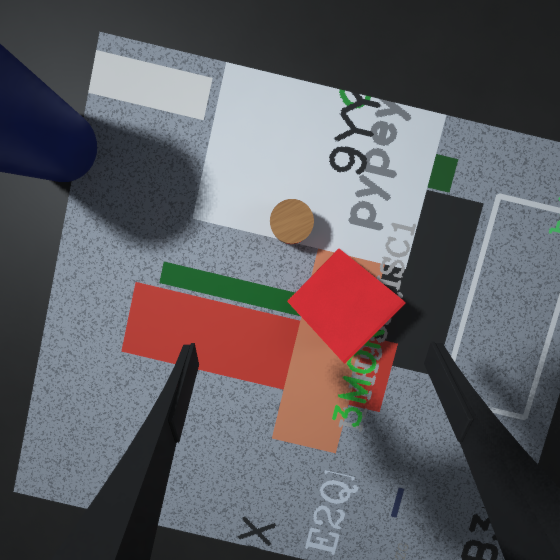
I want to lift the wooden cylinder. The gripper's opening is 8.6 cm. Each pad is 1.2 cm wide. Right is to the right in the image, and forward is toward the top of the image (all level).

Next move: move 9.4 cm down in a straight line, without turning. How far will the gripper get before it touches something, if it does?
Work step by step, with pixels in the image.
Path of the gripper's tip: [311, 353] to [300, 311]
Height above the table: 11.6 cm to 2.2 cm
After 7.5 cm, a finger hits the wedge at [379, 324].
Answer: About 7.5 cm
